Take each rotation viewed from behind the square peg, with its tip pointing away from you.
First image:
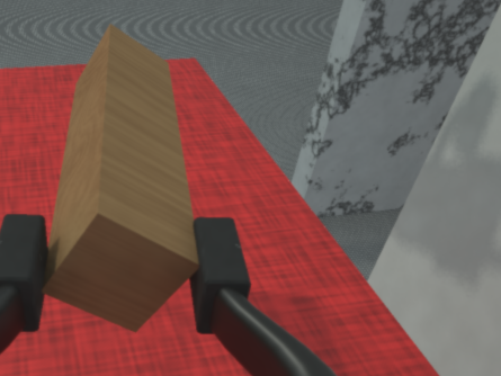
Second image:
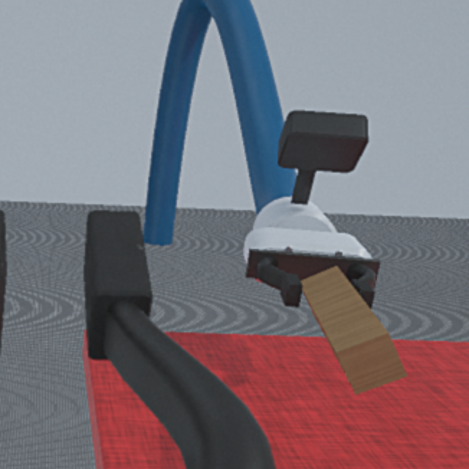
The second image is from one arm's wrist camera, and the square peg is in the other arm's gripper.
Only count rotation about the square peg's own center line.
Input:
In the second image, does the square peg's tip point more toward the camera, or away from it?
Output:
Toward
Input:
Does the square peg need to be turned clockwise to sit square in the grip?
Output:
No
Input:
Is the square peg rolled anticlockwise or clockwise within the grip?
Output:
Clockwise
